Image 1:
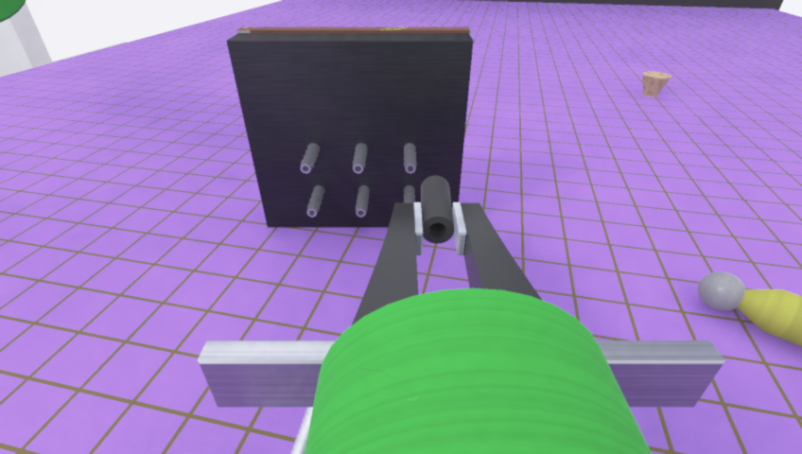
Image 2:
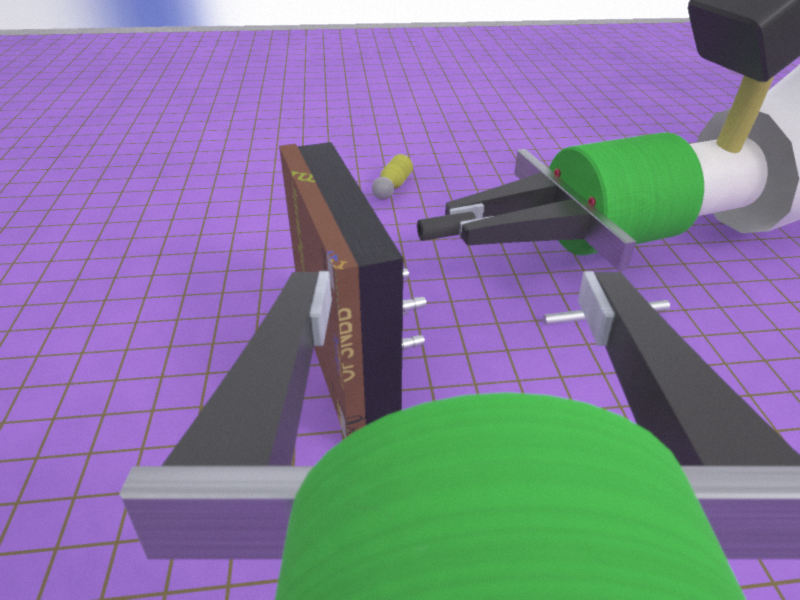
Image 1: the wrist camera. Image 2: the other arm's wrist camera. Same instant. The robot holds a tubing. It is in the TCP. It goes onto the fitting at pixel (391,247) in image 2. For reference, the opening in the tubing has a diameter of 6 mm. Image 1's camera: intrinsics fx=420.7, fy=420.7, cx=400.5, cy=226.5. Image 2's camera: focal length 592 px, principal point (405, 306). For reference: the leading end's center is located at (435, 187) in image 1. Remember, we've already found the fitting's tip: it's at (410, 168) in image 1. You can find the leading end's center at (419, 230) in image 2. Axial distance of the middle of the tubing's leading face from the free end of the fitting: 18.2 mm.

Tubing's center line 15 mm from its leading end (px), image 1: (436, 208)
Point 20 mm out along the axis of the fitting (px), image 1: (411, 192)
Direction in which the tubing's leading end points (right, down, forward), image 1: [0.04, -0.56, 0.82]
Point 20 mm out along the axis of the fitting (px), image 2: (429, 240)
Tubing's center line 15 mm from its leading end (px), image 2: (447, 225)
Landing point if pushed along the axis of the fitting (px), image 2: (385, 236)
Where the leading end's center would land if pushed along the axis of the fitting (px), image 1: (432, 166)
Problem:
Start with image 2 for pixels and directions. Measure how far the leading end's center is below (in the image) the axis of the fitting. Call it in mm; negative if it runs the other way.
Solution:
-6.0
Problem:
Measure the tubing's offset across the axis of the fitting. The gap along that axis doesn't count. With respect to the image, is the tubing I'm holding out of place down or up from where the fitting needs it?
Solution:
up
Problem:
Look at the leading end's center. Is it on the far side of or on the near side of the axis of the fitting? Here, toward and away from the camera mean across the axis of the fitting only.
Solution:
Far side
